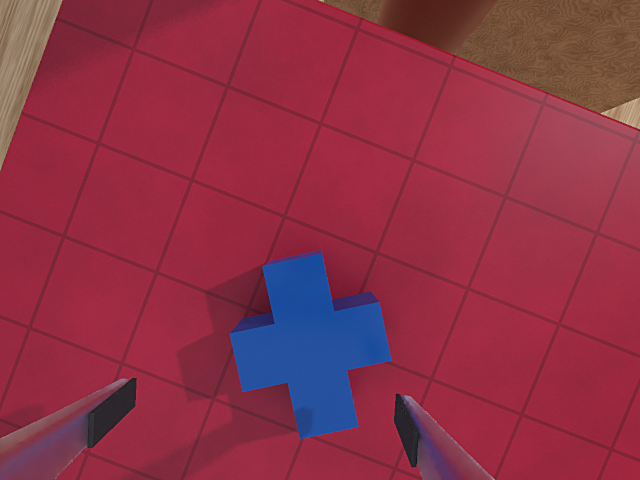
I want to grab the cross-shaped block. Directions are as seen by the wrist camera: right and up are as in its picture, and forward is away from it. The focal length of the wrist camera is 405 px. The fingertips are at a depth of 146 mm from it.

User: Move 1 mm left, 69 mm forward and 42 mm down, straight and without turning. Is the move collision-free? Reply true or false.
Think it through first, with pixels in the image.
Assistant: Path of the gripper's tip: (265, 399) to (281, 428)
Height above the table: 59 mm to -8 mm
After 72 mm, a finger hits the table at (372, 422).
Answer: false
